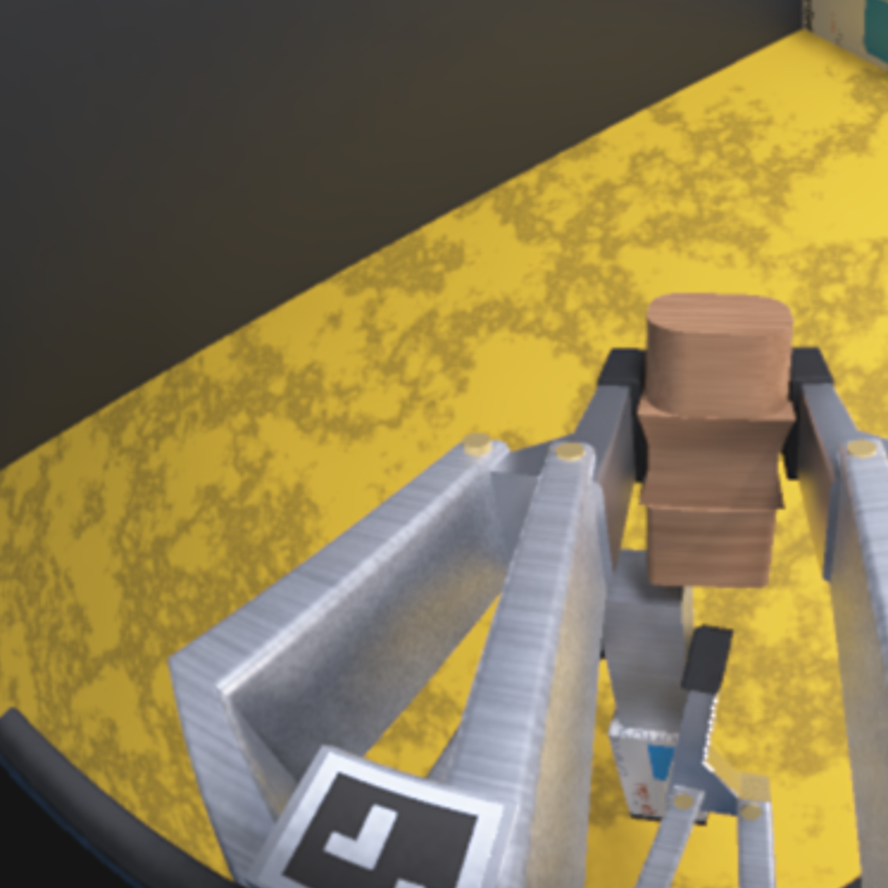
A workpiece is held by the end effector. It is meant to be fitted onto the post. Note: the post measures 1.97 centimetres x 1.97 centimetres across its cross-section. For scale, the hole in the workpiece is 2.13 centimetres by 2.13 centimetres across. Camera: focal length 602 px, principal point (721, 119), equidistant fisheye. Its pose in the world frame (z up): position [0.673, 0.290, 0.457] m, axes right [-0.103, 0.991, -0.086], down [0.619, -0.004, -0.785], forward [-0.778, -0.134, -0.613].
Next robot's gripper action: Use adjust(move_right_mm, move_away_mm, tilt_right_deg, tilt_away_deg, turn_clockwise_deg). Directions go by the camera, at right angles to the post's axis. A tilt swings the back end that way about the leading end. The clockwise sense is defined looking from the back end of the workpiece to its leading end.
adjust(-15.1, 0.0, -3, 0, 4)
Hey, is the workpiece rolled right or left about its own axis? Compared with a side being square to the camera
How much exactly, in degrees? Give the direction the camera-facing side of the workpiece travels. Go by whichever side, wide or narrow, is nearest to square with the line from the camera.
Right, 2°
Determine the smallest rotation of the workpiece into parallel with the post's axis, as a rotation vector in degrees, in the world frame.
[2, 1, 2]
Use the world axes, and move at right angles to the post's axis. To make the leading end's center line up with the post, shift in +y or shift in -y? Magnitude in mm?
-y, 14.7 mm
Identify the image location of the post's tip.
(644, 576)
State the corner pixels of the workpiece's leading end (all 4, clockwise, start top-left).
(655, 515), (760, 519), (769, 588), (646, 584)
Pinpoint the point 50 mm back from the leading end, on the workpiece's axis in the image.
(717, 366)
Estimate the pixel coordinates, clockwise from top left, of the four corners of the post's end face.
(612, 547), (690, 553), (681, 607), (594, 598)
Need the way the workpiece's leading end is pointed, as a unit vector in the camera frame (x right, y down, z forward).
[-0.05, 1.00, 0.02]
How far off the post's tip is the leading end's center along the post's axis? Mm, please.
8.1 mm
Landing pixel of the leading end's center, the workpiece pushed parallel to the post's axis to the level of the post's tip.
(708, 574)
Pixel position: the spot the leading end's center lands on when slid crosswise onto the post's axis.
(642, 553)
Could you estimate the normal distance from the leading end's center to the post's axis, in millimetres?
15.1 mm
